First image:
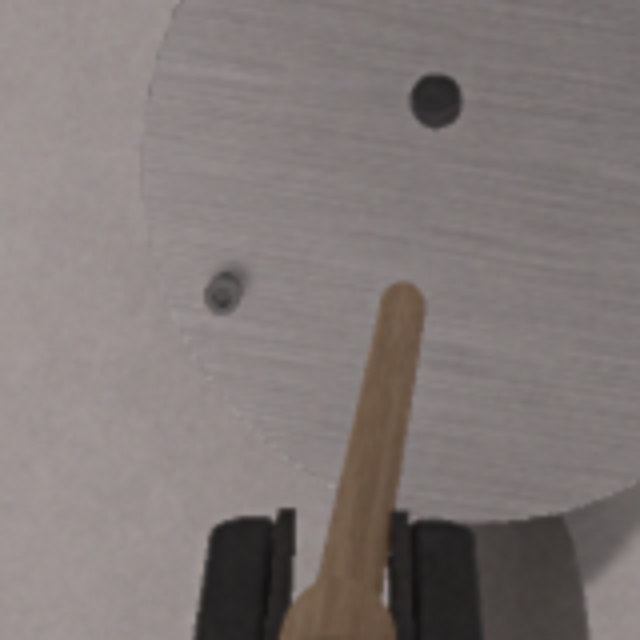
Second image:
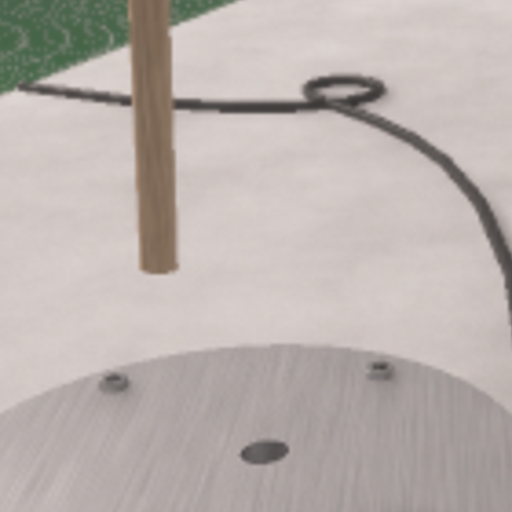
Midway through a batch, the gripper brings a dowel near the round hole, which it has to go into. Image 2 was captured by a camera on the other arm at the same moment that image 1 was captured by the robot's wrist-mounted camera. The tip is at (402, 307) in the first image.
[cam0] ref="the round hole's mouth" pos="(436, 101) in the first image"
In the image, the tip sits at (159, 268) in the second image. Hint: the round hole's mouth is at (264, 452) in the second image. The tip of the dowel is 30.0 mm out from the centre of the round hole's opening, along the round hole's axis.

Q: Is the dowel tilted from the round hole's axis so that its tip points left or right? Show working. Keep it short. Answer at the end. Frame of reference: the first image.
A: Tip at (402, 307)
50 mm back along its center line: (354, 559)
If it were straight, that would be at (399, 629)
The difference has a component of 43.9 px left
At about 11.89 px/mm, that's 43.9 / 11.89 = 3.7 mm
Its tail end leans asin(3.7 / 50) = 4° that way, so its tip points right
=> right
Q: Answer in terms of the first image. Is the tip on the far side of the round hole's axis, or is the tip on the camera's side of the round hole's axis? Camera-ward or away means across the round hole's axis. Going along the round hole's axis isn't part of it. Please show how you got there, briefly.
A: The first image: tip at (402, 307), round hole at (436, 101)
The second image: tip at (159, 268), round hole at (264, 452)
Let g be the gap along the axis, d the offset away from the first image's camera, and s the offset to the right in the first image
s ≈ -4.7 mm
In the first image it looks 21.5 mm out along the axis: 0.36 g + 0.93 d + 0.03 s = 21.5
In the second image it looks 28.6 mm out along the axis: 0.88 g + 0.01 d - 0.48 s = 28.6
Solving: g = 29.8 mm, d = 11.7 mm
=> far side
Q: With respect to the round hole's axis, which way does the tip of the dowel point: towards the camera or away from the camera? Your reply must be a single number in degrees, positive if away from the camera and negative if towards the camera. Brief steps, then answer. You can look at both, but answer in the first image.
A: Tip at (402, 307)
50 mm back along its center line: (354, 559)
If it were straight, that would be at (399, 629)
The difference has a component of 68.2 px towards the camera
At about 12.9 px/mm, that's 68.2 / 12.9 = 5.3 mm
Its tail end leans asin(5.3 / 50) = 6° that way, so its tip points away from the camera
=> 6
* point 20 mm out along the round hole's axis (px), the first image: (439, 164)
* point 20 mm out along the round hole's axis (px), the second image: (249, 334)
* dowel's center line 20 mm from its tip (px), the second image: (153, 132)
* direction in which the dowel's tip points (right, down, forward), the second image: [-0.05, 0.93, 0.35]
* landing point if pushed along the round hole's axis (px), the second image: (187, 447)
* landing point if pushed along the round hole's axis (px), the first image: (404, 191)
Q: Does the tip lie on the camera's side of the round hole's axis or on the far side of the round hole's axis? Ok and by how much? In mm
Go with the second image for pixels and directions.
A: 5.3 mm to the far side
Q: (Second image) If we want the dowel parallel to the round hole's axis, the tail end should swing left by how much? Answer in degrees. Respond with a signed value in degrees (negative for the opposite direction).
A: 6
